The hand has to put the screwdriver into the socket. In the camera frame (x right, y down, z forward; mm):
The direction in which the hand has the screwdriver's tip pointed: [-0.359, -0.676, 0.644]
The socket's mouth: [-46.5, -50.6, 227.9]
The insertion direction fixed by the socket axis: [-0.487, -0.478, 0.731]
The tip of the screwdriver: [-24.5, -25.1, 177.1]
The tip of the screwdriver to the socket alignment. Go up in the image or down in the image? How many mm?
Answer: 6.5 mm down
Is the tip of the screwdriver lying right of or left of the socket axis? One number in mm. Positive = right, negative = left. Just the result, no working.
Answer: -8.3
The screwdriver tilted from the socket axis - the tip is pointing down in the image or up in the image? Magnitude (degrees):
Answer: 12° up
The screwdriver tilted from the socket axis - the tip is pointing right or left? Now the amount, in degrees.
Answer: 7° right
